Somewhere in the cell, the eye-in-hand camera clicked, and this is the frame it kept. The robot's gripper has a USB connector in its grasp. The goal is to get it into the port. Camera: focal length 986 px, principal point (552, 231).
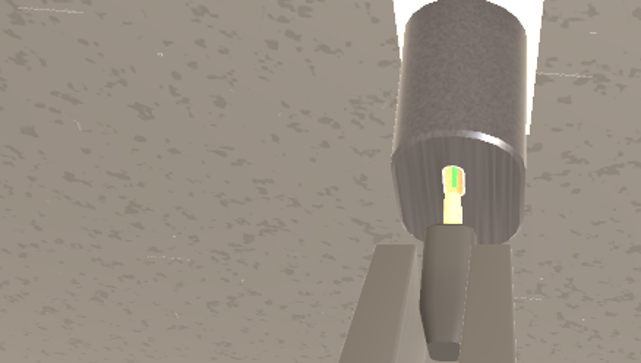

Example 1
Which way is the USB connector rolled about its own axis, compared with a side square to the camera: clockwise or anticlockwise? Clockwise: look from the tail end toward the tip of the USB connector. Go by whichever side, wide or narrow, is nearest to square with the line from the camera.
Anticlockwise
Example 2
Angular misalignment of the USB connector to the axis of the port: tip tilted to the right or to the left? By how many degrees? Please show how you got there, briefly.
Tip at (453, 204)
20 mm back along its center line: (447, 310)
If it were straight, that would be at (447, 311)
The difference has a component of 0.5 px to the right
At about 6.37 px/mm, that's 0.5 / 6.37 = 0.1 mm
Its tail end leans asin(0.1 / 20) = 0° that way
Answer: 0 degrees
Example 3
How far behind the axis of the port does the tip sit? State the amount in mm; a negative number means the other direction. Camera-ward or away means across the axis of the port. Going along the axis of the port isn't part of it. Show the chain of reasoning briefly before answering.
Tip at (453, 204), port at (453, 181)
Gap along the axis ≈ 3.7 mm
Pushed straight in, it lands at (454, 185)
Its miss has a component of 4.1 px away from the viewer
Scale that way ≈ 3.24 px/mm
Offset = 4.1 / 3.24 = 1.3 mm
Answer: 1.3
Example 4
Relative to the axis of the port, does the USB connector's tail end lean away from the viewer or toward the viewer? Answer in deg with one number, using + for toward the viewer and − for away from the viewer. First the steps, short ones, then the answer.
If it were straight, the USB connector would be seen about 58° from end-on
It's seen about 57° from end-on
Its tail end leans 58 - 57 = 1° toward the viewer, so its tip points away from the viewer
Answer: 1
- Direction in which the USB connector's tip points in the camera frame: [-0.01, -0.85, 0.52]
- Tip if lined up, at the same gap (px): (452, 200)
